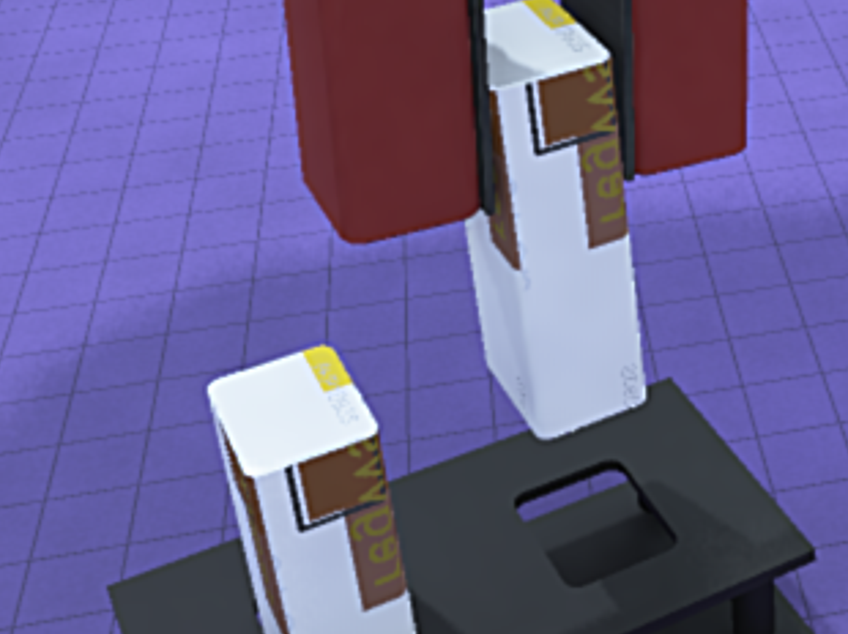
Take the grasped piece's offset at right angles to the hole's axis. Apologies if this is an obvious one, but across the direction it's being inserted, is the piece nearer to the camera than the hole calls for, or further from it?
further
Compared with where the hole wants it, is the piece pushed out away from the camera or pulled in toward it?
Pushed out
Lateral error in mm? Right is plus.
-1.4 mm
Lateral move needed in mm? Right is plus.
1.4 mm
